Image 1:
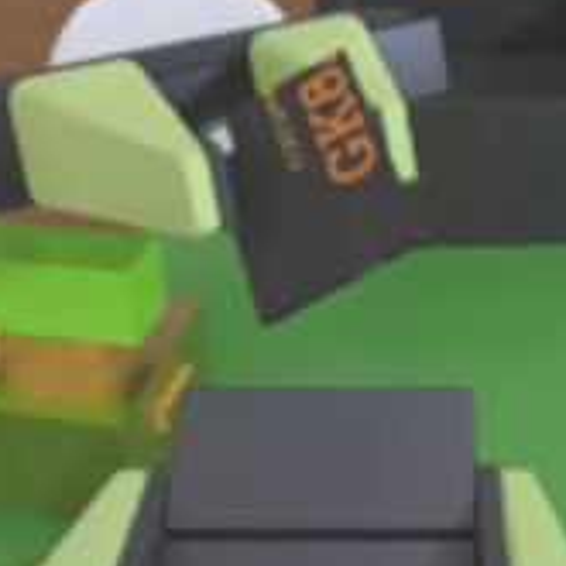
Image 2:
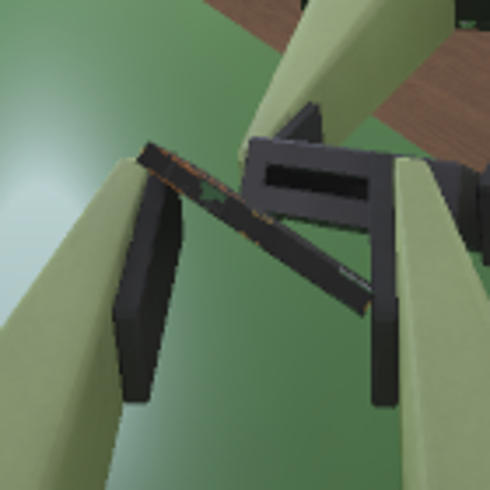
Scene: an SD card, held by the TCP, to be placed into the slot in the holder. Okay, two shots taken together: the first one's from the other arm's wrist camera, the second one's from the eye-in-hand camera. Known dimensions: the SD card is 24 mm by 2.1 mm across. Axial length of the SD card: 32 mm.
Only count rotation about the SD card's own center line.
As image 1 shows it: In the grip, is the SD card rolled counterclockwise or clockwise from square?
counterclockwise

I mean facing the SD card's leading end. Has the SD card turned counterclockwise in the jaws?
yes
